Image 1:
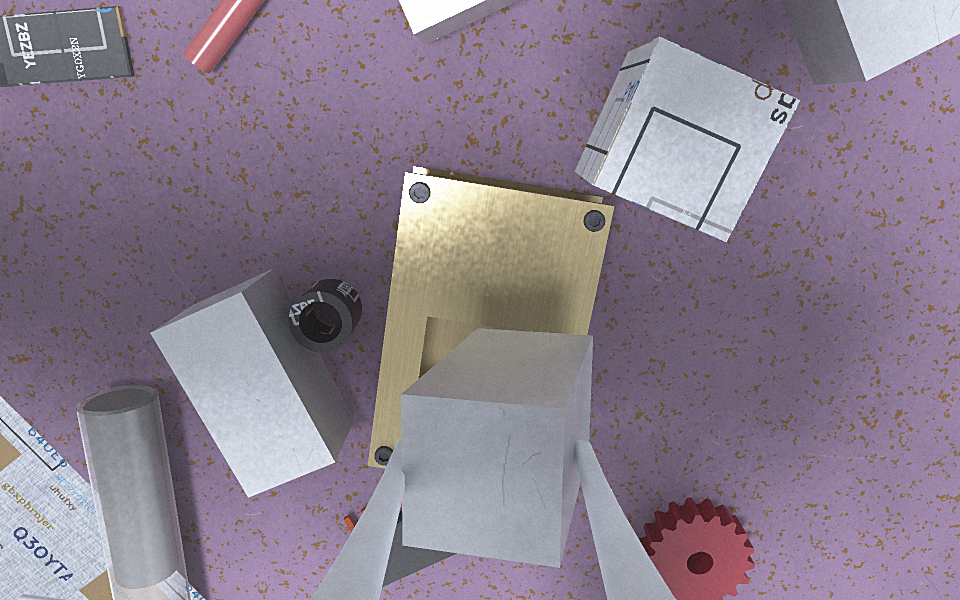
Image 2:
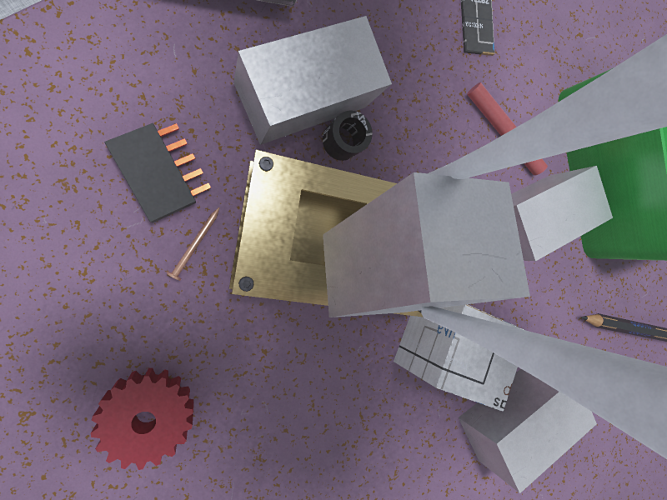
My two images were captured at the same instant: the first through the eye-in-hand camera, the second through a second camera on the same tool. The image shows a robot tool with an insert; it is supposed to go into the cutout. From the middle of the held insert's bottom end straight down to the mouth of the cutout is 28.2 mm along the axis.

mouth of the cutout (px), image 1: (470, 372)
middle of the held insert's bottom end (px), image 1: (533, 387)
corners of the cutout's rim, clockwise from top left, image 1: (427, 316), (529, 332), (512, 425), (413, 410)
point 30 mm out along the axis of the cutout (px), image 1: (467, 408)
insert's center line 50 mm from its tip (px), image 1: (496, 450)
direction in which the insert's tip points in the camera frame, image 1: [0.24, -0.17, 0.96]
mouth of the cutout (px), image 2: (329, 230)
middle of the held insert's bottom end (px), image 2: (363, 274)
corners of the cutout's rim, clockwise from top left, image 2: (301, 189), (366, 203), (356, 270), (289, 260)
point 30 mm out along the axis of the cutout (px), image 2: (351, 228)
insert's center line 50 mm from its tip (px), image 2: (436, 249)
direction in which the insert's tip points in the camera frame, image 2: [-0.39, 0.22, 0.89]
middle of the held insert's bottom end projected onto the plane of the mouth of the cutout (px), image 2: (341, 270)
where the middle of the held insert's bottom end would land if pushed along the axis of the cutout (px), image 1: (528, 355)
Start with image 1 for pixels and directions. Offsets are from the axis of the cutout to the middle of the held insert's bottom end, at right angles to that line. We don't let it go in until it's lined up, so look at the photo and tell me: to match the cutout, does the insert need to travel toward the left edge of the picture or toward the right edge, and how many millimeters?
Toward the left edge, 19.9 mm
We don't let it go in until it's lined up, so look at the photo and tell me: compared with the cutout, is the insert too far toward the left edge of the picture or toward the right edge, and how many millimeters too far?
Toward the right edge, 19.9 mm
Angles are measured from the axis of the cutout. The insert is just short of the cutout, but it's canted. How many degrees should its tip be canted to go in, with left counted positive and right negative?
+12.7°
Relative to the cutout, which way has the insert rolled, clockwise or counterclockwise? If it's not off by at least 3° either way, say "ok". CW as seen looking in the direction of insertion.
counterclockwise
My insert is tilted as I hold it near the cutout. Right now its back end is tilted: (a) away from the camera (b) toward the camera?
b
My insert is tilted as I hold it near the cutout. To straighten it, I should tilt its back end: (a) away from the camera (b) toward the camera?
a
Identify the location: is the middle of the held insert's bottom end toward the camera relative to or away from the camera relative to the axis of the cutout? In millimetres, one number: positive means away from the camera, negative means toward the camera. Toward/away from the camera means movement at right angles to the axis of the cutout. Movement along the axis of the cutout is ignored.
-5.7
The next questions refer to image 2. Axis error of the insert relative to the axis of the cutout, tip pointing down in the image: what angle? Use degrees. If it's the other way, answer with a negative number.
13.0
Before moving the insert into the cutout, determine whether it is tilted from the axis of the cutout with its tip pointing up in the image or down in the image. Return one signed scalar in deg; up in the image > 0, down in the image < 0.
-13.0
